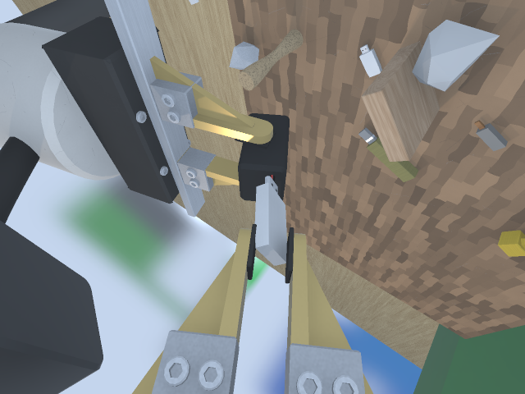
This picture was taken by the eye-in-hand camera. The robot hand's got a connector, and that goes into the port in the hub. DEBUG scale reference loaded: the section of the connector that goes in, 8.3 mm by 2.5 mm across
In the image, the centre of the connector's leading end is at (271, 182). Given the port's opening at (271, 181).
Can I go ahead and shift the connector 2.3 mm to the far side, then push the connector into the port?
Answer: Not yet. Swing the connector's back end 4° left and 3° to the far side, pivoting on its leading end. Turn it 29° clockwise, as seen from its back end. Then make that move, and push it straight in.
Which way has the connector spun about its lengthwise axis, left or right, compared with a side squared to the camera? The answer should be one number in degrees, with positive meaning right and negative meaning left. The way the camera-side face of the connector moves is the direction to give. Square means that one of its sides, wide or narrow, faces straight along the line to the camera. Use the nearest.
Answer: -26
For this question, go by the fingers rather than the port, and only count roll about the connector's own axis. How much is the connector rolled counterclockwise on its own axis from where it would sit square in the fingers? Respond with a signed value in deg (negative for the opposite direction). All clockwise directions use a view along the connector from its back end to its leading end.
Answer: 29
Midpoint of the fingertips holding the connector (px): (272, 233)
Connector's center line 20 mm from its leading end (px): (271, 223)
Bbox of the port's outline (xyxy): [267, 174, 275, 188]
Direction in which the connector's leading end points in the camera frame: [0.02, -0.76, 0.65]
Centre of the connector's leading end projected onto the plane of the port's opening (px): (271, 178)
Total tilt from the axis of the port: 6°
